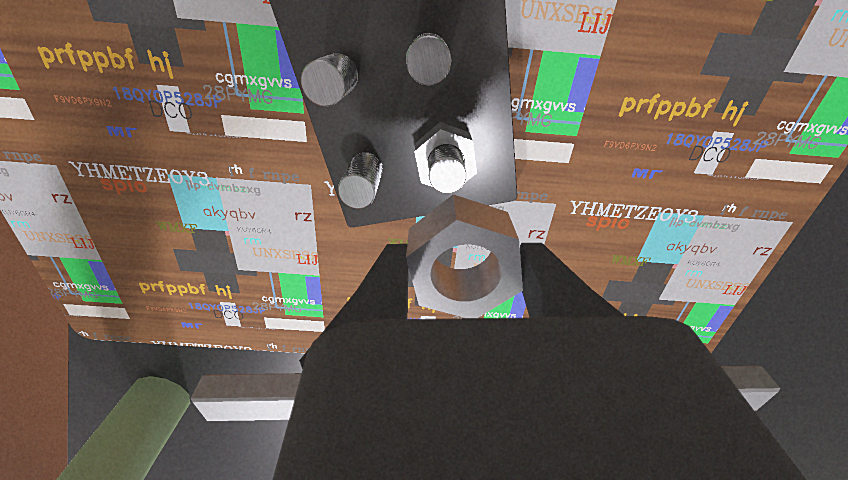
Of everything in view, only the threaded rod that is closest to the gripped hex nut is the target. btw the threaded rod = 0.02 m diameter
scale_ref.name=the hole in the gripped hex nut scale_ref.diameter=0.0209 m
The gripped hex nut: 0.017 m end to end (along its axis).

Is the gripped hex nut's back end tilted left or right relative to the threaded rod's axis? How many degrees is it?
0 deg
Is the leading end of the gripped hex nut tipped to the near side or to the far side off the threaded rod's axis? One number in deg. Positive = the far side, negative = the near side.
0
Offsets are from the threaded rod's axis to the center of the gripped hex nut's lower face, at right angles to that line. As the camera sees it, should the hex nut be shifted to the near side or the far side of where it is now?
the far side
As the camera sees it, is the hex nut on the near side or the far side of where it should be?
the near side
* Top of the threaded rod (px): [447, 176]
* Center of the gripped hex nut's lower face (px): [461, 243]
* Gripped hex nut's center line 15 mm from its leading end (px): [465, 270]
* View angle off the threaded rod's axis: 22 deg
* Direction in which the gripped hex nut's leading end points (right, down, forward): [0.02, -0.52, 0.85]
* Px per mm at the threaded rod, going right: 2.0
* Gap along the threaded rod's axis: 70 mm
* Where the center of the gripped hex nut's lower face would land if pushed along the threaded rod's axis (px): [451, 170]
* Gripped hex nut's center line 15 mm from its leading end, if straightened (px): [465, 270]
